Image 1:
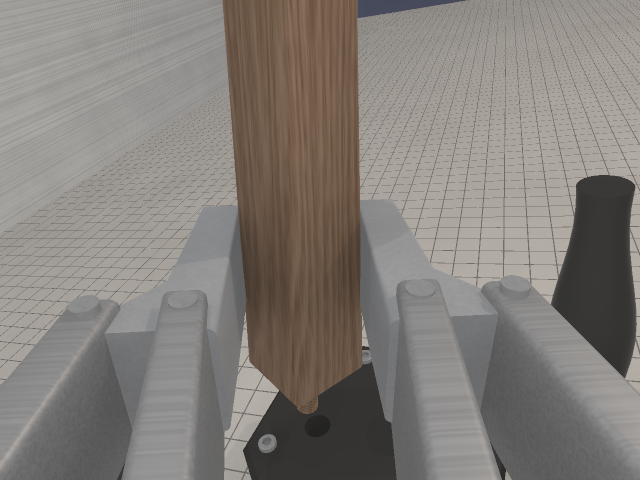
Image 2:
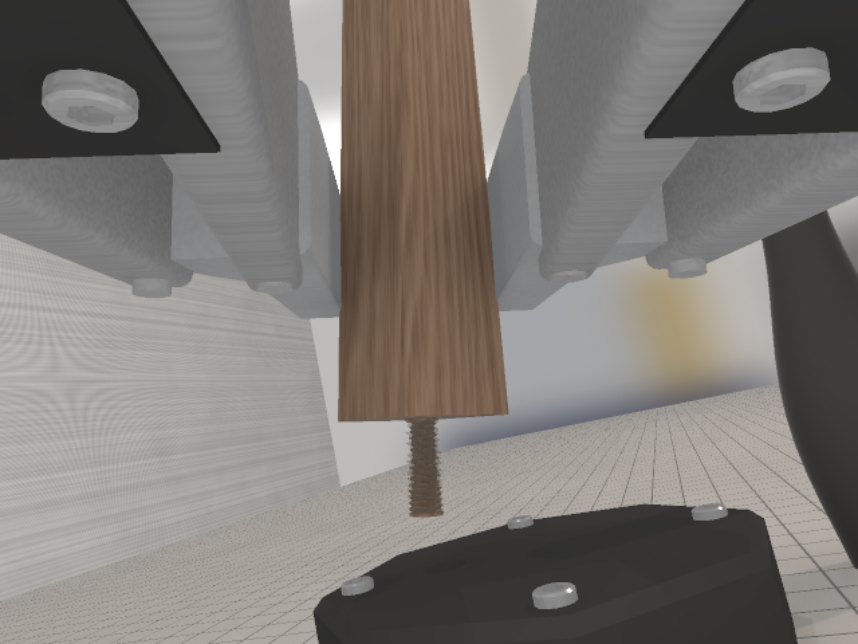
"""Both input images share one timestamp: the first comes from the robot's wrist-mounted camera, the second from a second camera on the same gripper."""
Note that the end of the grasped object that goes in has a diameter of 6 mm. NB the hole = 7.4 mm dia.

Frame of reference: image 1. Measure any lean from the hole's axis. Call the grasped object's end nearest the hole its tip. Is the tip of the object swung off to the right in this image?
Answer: No.

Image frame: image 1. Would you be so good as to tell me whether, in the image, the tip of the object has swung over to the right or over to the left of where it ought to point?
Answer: It has swung 9° over to the left.

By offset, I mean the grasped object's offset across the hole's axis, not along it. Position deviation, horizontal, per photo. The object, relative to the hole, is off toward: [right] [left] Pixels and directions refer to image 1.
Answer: Left
